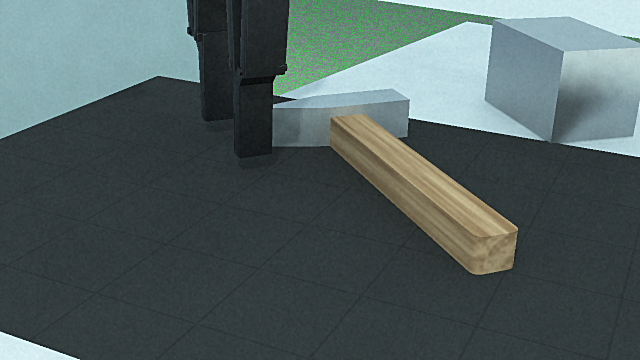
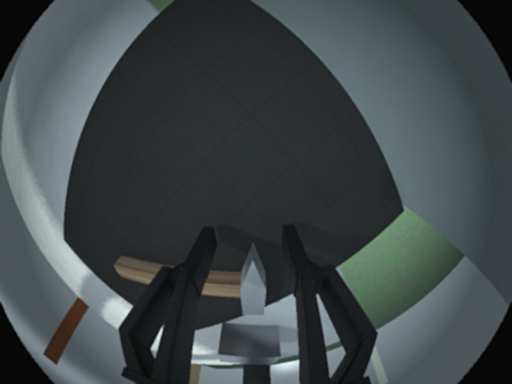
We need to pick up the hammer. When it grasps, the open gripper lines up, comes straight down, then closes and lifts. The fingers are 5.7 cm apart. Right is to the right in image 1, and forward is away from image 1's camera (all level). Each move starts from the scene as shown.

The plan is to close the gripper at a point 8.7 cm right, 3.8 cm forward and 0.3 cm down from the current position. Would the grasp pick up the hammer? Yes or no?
Yes

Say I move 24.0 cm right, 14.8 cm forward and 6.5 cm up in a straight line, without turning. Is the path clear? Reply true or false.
false

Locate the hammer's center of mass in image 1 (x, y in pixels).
(350, 123)

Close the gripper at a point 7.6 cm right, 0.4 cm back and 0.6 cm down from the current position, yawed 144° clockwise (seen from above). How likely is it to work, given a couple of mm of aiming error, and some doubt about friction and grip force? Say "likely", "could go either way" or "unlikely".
unlikely

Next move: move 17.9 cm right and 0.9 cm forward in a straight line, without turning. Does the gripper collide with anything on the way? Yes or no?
Yes

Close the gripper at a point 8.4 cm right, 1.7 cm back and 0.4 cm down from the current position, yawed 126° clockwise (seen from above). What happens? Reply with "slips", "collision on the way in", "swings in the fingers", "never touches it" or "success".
success
